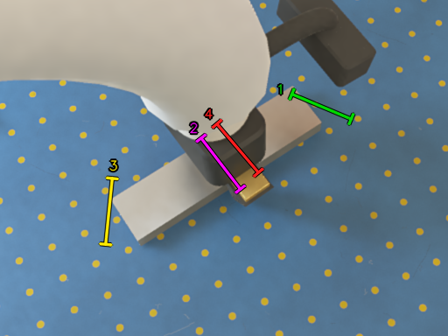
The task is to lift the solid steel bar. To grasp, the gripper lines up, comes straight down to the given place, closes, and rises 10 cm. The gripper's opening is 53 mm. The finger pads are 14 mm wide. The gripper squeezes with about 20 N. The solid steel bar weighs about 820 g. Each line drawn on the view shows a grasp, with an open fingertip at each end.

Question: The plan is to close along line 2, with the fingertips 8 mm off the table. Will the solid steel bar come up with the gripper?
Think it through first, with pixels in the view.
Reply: Open fingertips: (201, 138) and (240, 189)
Way in: clear.
The fingers overlap it by 8 mm from their tips.
Width at the pads: 39 mm
Once gripped, the pads press on it head-on.
Weight: about 820 g
Center of mass: (218, 163), 1 mm horizontally from the middle of where it's gripped
The pads can hold that.
Answer: Yes.
